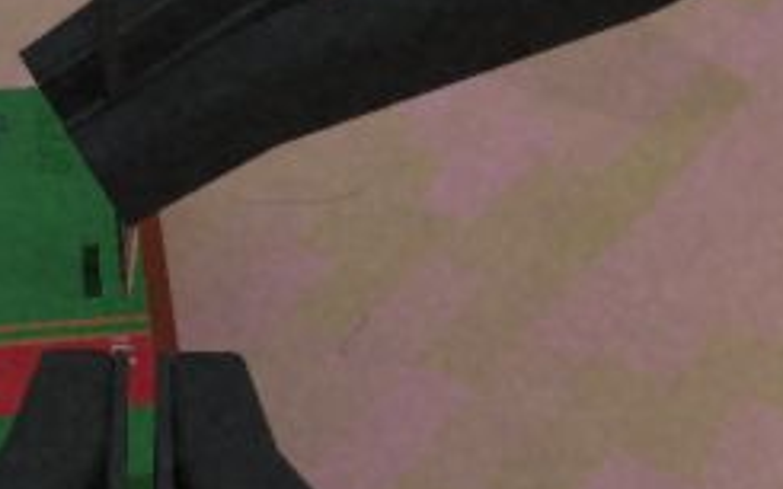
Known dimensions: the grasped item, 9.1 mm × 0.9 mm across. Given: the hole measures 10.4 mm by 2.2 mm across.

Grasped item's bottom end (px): (130, 271)
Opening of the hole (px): (92, 269)
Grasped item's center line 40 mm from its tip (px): (108, 32)
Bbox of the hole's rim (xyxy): [81, 243, 103, 296]
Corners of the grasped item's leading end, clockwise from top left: (130, 242), (137, 242), (129, 300), (122, 300)
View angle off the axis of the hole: 49.8°
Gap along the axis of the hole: 4.0 mm
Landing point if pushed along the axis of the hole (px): (131, 295)

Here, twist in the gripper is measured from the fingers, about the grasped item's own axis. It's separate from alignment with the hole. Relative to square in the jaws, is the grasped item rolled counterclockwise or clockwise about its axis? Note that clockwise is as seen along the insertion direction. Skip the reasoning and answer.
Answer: Clockwise

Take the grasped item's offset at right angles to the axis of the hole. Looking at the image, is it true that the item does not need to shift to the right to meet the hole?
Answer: Yes

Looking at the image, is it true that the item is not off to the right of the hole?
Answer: No

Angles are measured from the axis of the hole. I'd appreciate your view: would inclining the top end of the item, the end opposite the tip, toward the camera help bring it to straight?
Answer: No

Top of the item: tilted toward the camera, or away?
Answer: Toward

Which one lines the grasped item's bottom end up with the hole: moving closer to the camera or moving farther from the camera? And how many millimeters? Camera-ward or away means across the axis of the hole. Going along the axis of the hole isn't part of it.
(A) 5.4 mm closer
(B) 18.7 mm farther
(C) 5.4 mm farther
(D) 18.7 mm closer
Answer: C

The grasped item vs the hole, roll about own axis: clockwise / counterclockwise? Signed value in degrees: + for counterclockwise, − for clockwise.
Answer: -10.9

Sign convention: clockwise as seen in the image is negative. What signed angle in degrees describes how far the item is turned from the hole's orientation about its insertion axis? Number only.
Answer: -10.9

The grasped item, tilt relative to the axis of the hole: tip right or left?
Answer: Right
